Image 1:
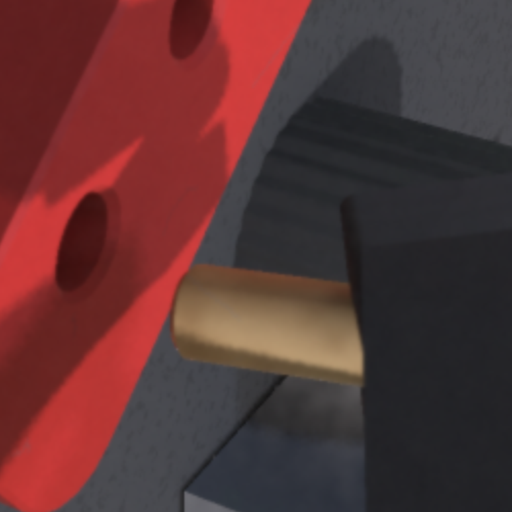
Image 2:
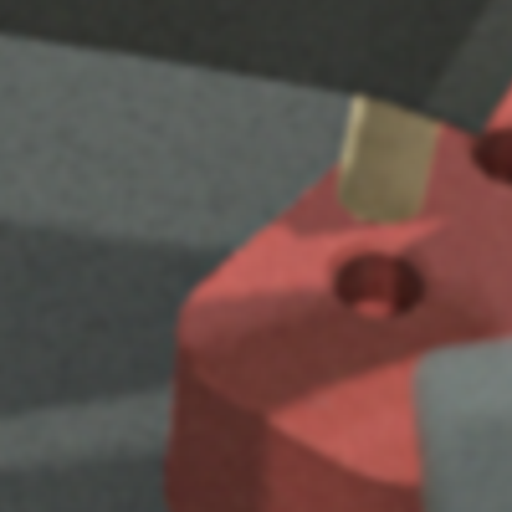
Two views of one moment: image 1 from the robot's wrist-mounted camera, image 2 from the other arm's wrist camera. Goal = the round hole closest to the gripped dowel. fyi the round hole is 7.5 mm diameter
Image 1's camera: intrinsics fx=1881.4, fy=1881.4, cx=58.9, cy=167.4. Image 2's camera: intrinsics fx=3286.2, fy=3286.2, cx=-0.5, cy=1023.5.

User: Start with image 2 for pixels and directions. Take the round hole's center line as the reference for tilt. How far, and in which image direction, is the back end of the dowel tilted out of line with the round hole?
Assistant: 3° to the right
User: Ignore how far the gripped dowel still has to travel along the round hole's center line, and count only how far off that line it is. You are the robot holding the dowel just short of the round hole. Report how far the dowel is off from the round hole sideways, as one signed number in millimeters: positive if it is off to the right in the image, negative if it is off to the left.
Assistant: -1.1 mm
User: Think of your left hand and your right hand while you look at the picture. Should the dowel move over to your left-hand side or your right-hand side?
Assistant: It should move over to the right-hand side.
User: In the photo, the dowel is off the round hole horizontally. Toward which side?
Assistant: The left side
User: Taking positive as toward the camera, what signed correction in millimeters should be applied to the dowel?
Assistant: -2.0 mm
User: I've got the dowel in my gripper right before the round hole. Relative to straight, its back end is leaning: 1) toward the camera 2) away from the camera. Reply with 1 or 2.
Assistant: 2
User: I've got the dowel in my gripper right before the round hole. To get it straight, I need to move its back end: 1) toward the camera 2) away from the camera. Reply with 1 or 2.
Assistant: 1
